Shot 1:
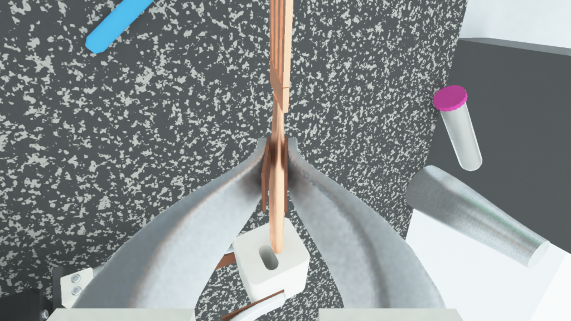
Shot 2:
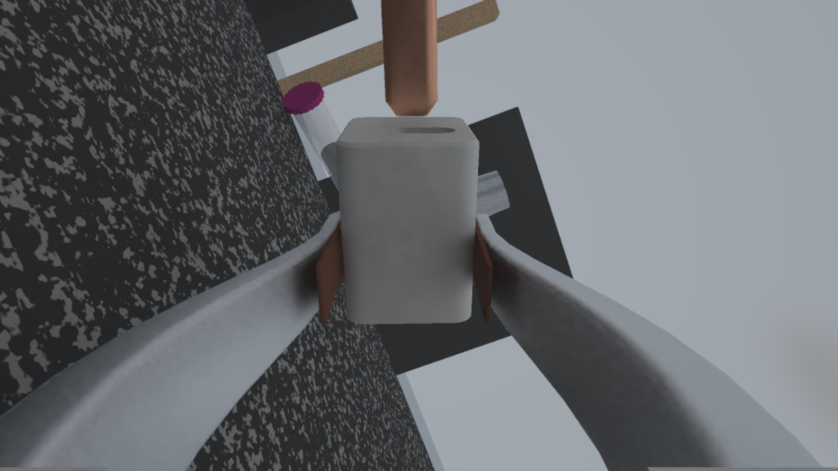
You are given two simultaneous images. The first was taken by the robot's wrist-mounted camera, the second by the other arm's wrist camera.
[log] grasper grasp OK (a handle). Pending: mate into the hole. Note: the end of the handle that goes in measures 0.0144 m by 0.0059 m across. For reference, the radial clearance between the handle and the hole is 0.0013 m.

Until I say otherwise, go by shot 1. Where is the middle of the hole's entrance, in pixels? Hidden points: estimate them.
x=268, y=257
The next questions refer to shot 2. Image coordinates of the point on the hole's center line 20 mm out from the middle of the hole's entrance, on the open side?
x=424, y=49
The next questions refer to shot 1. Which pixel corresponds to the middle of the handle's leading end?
x=275, y=246
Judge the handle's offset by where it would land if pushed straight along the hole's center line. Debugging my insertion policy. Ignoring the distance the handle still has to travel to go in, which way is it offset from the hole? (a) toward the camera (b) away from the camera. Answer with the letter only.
b
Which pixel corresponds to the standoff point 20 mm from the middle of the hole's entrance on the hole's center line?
x=267, y=241
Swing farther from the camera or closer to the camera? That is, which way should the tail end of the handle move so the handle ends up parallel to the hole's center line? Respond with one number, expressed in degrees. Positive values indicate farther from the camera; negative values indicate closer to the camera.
-2
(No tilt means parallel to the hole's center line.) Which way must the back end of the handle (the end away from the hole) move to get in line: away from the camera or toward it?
Toward it
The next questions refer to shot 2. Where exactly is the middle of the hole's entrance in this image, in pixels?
x=423, y=130
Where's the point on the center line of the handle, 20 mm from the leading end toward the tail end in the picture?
x=409, y=37
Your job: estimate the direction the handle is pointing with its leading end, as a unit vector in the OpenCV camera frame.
[0.02, 0.93, 0.36]
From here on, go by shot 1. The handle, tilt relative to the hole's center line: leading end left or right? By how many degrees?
left, 1°
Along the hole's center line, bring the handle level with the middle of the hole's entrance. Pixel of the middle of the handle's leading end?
x=276, y=248
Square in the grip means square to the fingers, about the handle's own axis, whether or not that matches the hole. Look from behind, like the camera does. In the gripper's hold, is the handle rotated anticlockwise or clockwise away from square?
It's rotated anticlockwise by 15 degrees.
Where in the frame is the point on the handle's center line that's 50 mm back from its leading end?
x=276, y=198
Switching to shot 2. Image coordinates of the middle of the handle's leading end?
x=411, y=115
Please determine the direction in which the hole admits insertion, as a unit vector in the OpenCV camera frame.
[0.00, 0.92, 0.39]
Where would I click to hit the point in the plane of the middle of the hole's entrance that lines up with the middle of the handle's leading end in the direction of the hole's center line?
x=411, y=125
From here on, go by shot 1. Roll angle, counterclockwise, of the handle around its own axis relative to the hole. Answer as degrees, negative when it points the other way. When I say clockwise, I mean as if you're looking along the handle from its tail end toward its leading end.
-12
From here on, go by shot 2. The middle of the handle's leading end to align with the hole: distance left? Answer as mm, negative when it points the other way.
-3.3
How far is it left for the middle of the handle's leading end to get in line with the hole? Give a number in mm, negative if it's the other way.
-3.3
